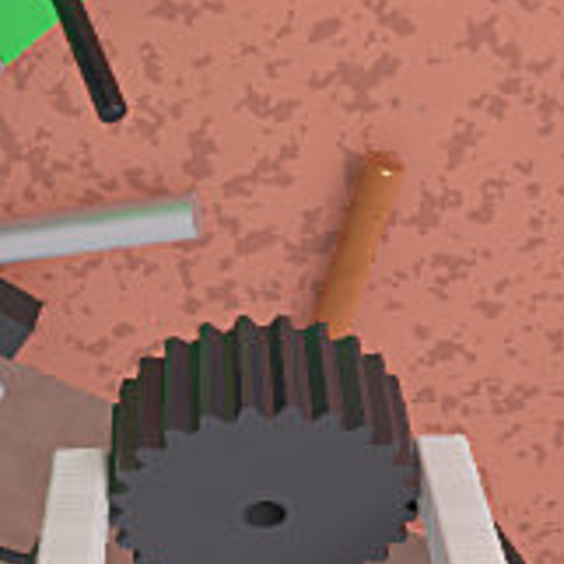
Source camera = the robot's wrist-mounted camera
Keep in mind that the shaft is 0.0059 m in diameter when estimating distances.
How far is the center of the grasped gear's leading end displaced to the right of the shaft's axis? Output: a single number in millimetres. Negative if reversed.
2.6

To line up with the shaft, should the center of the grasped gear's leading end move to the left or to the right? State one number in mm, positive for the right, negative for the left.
-2.6

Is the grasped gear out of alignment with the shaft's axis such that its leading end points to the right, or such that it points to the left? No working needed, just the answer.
right

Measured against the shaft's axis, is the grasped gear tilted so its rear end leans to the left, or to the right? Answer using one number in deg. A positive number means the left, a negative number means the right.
14

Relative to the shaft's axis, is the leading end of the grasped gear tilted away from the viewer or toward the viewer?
away

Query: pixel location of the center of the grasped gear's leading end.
(259, 423)

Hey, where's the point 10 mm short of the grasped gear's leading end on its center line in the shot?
(261, 468)

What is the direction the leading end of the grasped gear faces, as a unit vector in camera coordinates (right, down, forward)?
[-0.02, -0.73, 0.69]

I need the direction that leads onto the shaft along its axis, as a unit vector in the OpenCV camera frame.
[-0.37, -0.90, 0.24]

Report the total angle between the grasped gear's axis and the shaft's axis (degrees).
35
